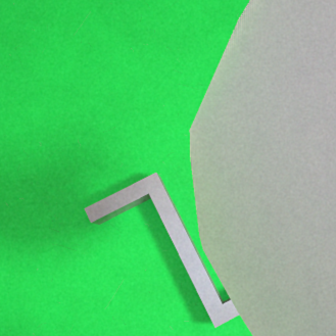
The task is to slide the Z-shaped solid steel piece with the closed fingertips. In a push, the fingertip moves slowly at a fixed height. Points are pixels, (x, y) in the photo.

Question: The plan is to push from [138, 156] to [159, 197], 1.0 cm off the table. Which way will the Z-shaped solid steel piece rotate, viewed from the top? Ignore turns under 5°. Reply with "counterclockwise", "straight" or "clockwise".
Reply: straight
